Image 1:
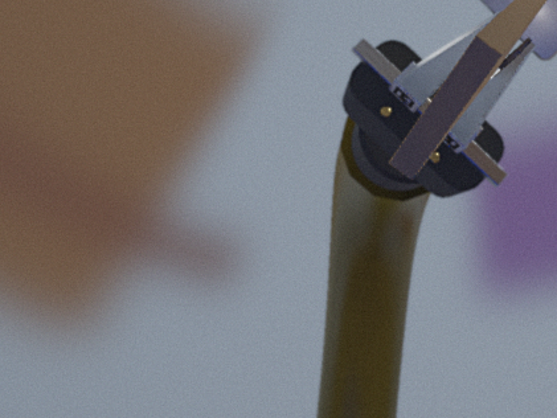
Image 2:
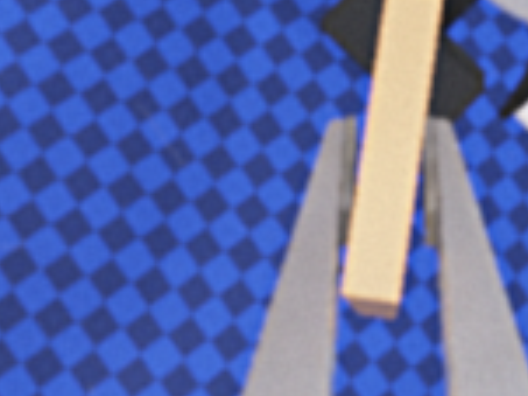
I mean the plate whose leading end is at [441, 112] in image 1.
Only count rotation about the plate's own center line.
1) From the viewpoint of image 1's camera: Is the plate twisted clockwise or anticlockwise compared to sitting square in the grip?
Anticlockwise
